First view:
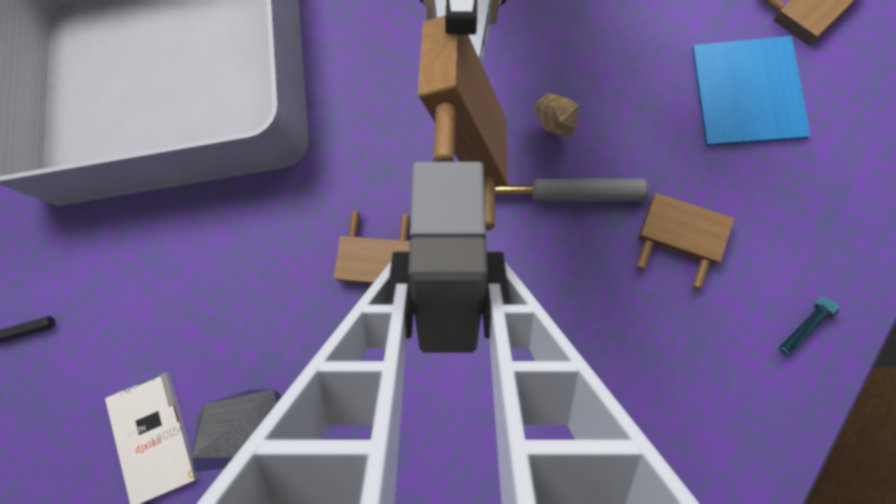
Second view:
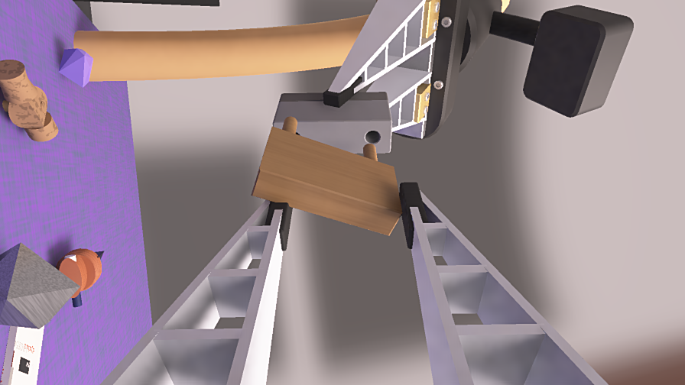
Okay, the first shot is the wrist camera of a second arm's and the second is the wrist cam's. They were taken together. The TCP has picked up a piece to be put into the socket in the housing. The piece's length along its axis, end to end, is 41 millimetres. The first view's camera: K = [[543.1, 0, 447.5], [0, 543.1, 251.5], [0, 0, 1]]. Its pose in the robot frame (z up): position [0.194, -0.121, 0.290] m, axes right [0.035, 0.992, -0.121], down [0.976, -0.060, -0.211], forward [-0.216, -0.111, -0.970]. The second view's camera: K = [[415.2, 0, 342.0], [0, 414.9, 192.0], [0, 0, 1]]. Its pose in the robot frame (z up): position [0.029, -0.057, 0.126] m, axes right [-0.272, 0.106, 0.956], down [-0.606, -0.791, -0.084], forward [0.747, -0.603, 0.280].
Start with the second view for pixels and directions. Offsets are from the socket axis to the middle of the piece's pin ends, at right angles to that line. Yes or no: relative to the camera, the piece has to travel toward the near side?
No
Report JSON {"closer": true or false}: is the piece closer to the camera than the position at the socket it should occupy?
{"closer": true}
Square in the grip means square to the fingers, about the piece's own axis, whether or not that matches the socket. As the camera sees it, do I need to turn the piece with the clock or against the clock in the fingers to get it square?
against
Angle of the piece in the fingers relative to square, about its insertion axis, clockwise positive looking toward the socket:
+22°
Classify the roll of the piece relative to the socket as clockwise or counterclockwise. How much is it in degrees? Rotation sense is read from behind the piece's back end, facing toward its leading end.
Clockwise, 22°
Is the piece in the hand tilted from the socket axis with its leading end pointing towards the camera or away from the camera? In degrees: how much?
Away, 2°
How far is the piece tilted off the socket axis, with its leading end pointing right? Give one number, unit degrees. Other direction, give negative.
0
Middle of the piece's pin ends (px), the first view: [466, 198]
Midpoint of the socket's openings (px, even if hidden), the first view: [448, 218]
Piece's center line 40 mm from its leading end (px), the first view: [469, 77]
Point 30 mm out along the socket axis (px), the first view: [448, 121]
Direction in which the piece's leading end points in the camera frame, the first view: [-0.03, 0.88, -0.47]
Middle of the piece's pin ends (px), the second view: [330, 135]
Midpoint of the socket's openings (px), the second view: [332, 137]
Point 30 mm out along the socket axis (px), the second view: [330, 185]
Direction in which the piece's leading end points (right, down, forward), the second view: [0.00, -0.58, 0.81]
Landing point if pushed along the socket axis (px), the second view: [331, 127]
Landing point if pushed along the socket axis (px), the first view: [467, 219]
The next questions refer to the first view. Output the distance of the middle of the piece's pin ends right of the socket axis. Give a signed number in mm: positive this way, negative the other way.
4.6
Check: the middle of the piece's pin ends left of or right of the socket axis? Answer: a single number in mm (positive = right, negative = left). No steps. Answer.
4.6
